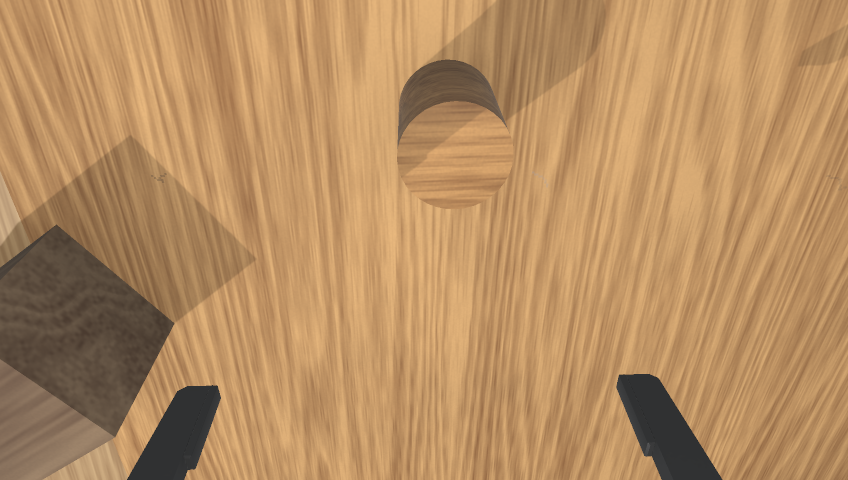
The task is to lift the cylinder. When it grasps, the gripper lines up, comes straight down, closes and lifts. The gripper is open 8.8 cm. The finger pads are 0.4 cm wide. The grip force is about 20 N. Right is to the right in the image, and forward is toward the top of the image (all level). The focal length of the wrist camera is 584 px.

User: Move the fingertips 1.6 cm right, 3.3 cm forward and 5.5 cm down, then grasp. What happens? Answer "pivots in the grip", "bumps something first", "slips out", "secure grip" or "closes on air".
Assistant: secure grip

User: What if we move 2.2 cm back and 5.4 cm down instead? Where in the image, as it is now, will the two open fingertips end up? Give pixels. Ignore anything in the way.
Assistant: (279, 313) and (553, 306)

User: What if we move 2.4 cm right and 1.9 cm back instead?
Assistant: (335, 445) and (701, 435)

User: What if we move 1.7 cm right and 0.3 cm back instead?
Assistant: (297, 400) and (687, 389)

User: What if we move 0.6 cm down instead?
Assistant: (227, 370) and (608, 360)
